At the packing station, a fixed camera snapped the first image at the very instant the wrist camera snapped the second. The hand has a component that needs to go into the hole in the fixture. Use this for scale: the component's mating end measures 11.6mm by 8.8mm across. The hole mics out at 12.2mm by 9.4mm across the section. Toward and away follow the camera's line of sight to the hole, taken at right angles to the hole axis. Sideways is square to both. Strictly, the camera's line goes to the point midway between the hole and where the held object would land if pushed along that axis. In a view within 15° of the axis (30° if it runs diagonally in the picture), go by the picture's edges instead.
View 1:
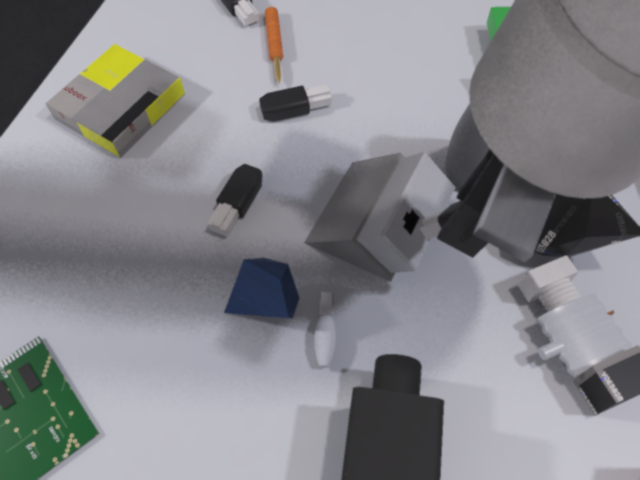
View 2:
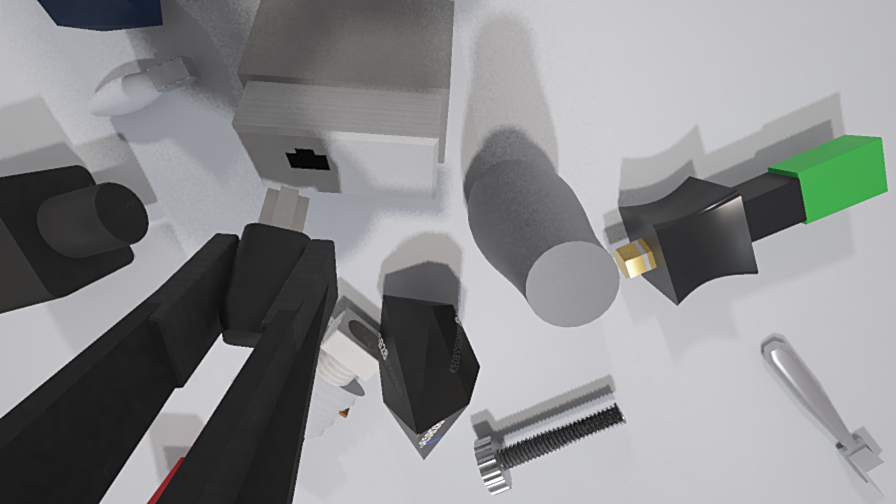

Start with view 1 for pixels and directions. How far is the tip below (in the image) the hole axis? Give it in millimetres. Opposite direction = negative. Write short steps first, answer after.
Tip at [429, 228], hole at [411, 222]
Gap along the axis ≈ 12.7 mm
Pushed straight in, it lands at [411, 231]
Its miss has a component of 8.9 px toward the bottom of the picture
Scale that way ≈ 1.95 px/mm
Offset = 8.9 / 1.95 = 4.6 mm
Answer: 4.6
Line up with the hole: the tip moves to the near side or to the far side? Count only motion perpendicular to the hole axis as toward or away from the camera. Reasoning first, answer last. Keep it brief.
View 1: tip at [429, 228], hole at [411, 222]
View 2: tip at [288, 199], hole at [308, 161]
Let g be the gap along the axis, d the offset away from view 1's camera, and s the offset downward in view 1
s ≈ 4.6 mm
In view 1 it looks 8.2 mm out along the axis: 0.72 g + 0.7 d - 0.01 s = 8.2
In view 2 it looks -2.9 mm across the axis (right is positive): 0.92 d - 0.4 s = -2.9
Solving: g = 12.6 mm, d = -1.2 mm
Answer: Far side
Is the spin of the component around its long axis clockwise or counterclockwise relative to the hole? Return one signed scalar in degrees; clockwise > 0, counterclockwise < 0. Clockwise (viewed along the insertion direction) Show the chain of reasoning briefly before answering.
Across its tip, its midline runs from [424, 221] to [434, 236]
Matched to the hole, that would run from [423, 223] to [435, 233]
So it's rolled about 21° clockwise
Answer: 21
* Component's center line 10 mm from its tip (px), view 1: [443, 223]
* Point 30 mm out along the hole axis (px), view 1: [456, 214]
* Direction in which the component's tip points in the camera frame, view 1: [-0.53, 0.23, 0.82]
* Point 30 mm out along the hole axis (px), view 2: [286, 247]
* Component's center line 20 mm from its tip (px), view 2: [274, 254]
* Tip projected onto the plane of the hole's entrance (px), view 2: [296, 166]
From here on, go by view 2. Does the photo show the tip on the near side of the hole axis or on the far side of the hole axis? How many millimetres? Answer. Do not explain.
Far side, 3.8 mm
